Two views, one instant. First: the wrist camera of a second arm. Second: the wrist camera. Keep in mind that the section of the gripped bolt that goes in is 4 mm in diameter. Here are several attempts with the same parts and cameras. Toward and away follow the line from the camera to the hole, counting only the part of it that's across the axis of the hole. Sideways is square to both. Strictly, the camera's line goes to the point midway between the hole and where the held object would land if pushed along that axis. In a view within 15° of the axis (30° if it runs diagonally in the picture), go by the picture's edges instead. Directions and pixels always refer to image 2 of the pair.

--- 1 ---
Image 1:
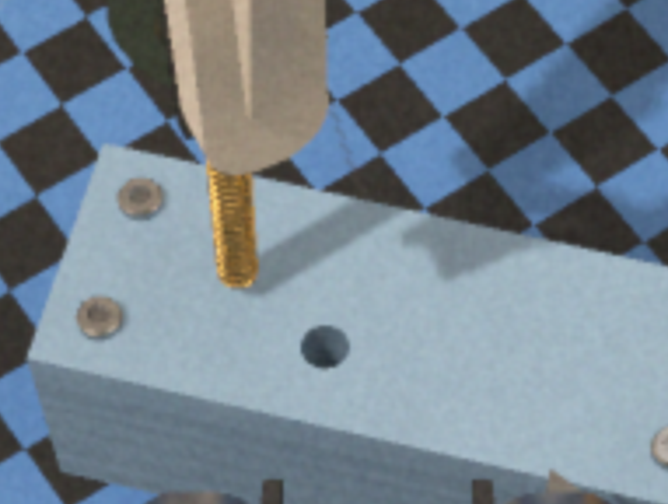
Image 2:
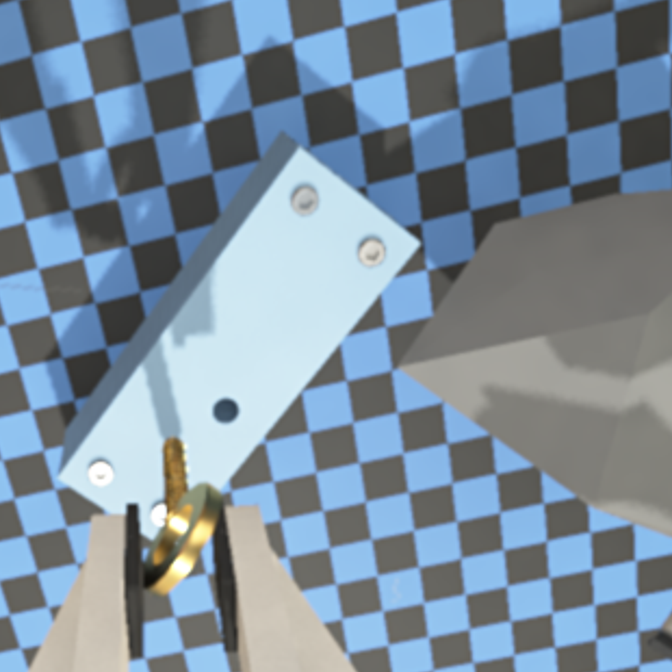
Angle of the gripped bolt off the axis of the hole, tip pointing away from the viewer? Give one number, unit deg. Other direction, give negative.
+1
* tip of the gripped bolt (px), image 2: [173, 447]
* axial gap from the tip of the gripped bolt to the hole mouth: 3.1 mm

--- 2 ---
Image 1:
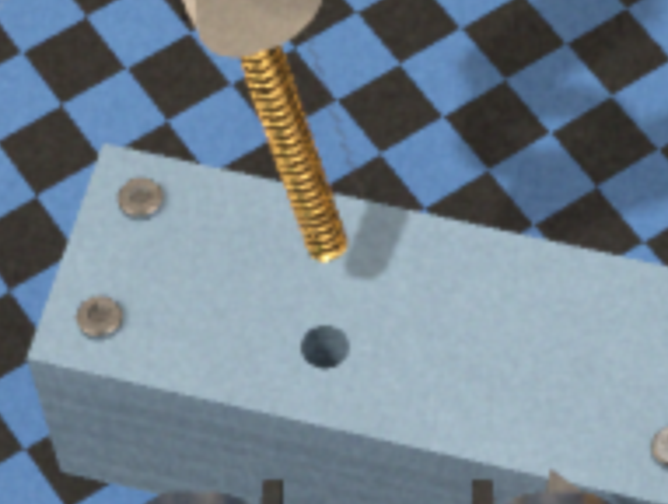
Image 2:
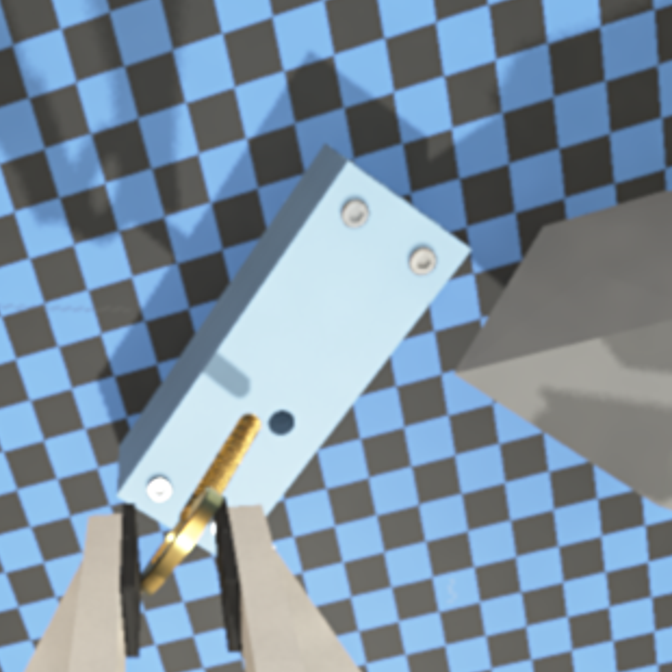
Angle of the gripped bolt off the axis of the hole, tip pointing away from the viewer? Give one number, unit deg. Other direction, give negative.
-1
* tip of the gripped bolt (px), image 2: [250, 422]
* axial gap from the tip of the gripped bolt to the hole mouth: 7.0 mm

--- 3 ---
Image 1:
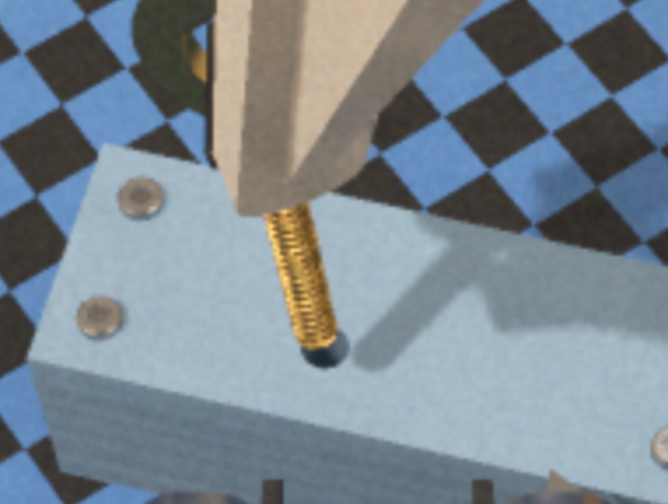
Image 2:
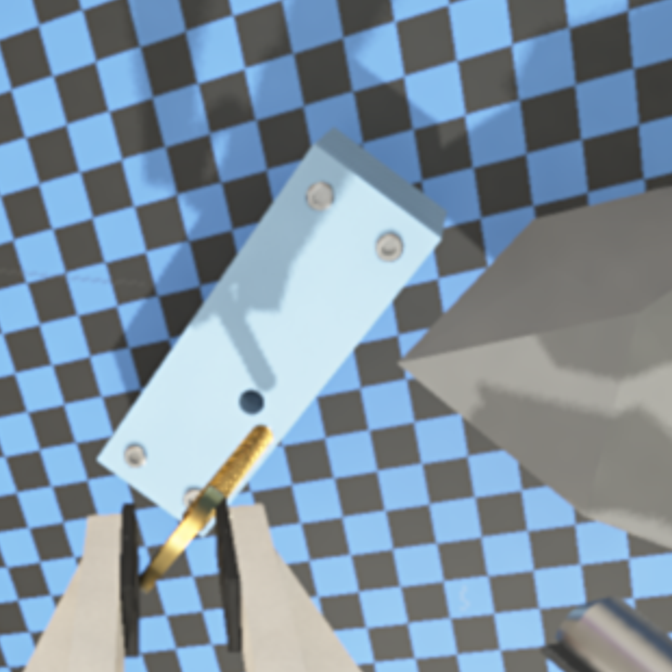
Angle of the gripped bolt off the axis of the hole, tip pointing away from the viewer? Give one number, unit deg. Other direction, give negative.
-7
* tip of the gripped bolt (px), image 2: [262, 434]
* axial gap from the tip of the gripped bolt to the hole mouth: 10.5 mm

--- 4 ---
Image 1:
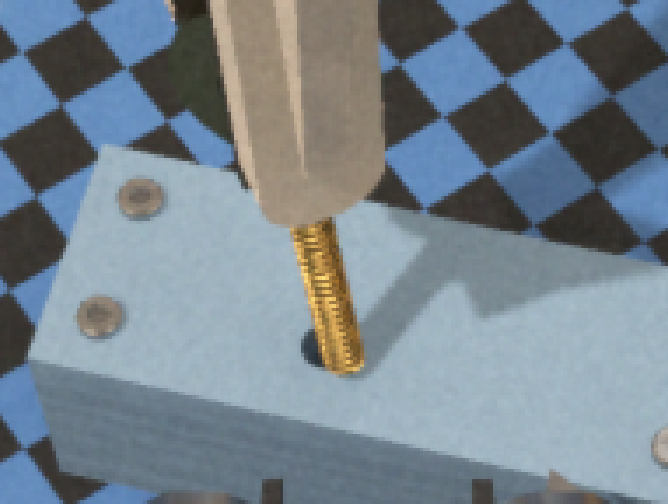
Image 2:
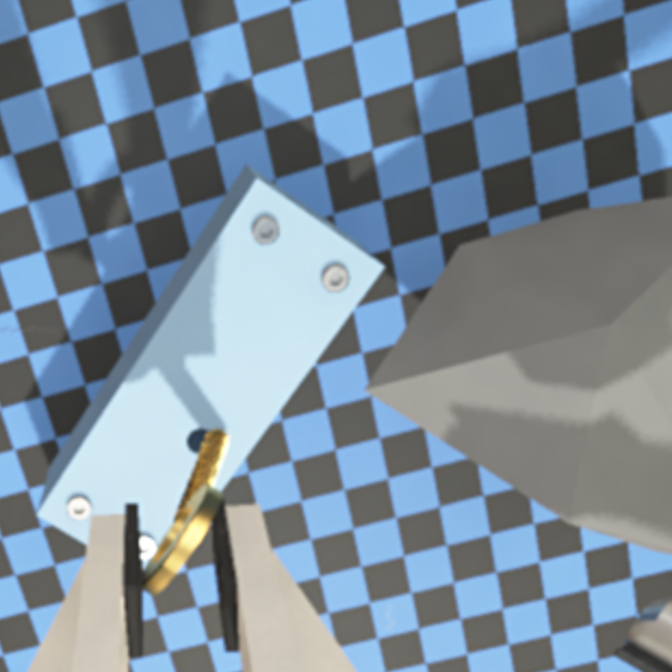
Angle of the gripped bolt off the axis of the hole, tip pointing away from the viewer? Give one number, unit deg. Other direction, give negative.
-3
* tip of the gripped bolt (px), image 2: [217, 438]
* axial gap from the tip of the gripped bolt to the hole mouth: 1.7 mm

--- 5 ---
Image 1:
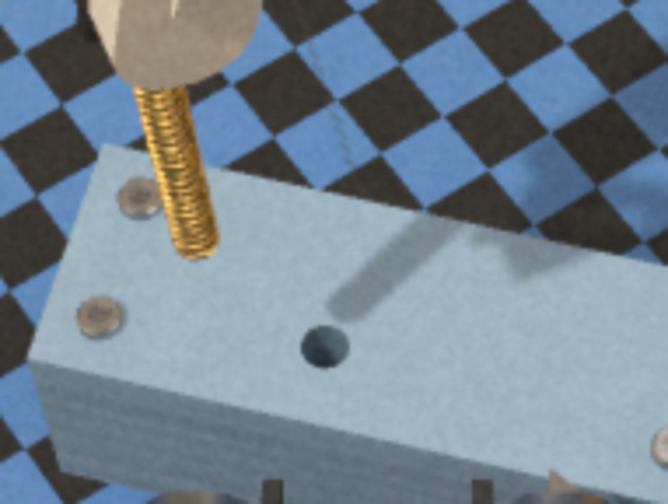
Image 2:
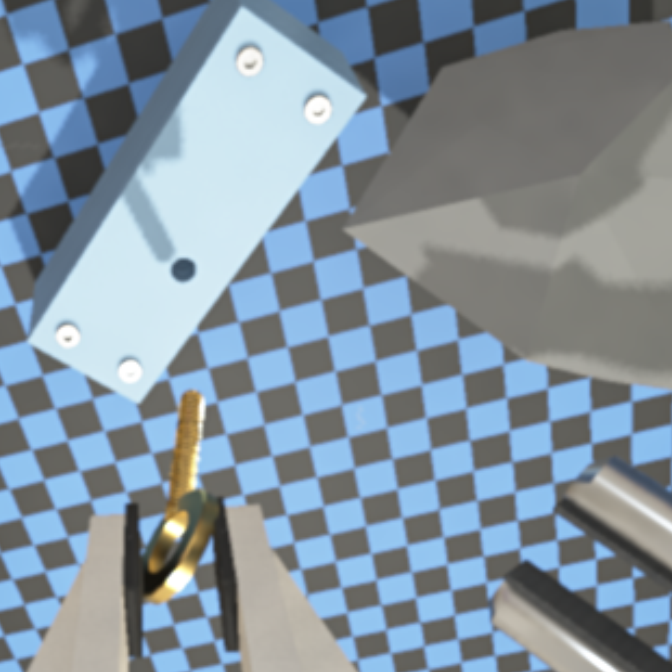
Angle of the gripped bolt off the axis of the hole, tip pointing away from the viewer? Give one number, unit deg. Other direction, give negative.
-2
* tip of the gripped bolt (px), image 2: [192, 398]
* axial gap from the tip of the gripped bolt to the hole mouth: 25.7 mm

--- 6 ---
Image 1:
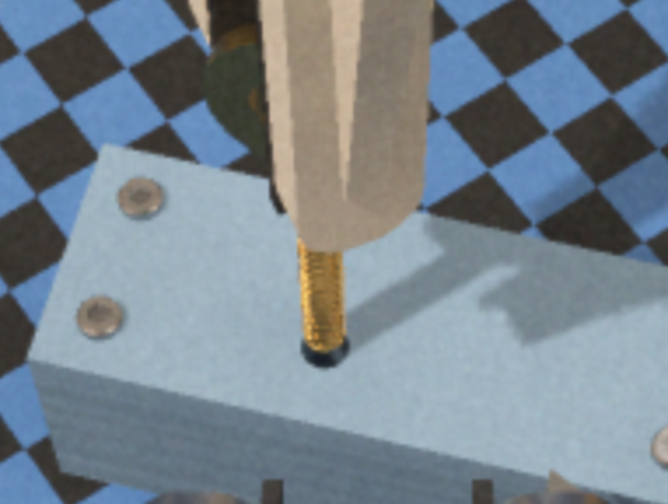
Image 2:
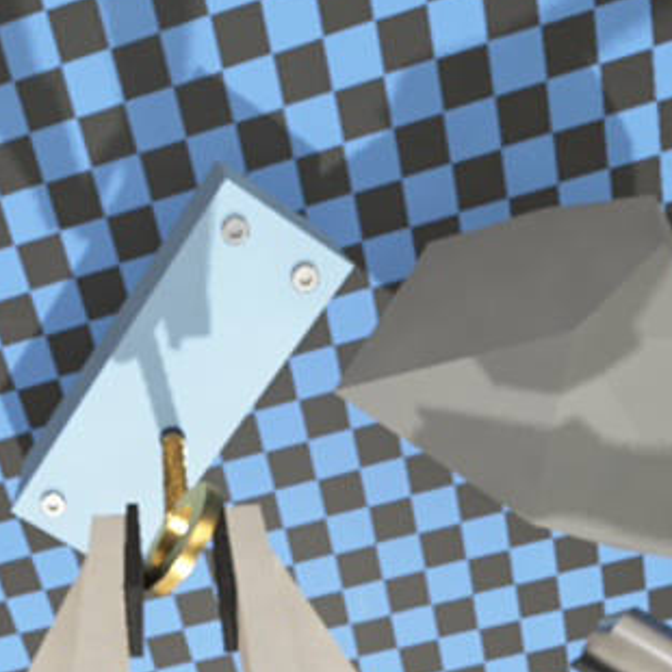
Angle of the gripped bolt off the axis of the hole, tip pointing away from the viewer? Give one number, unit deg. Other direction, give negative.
0
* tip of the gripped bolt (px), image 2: [172, 443]
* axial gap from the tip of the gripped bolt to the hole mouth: 2.5 mm
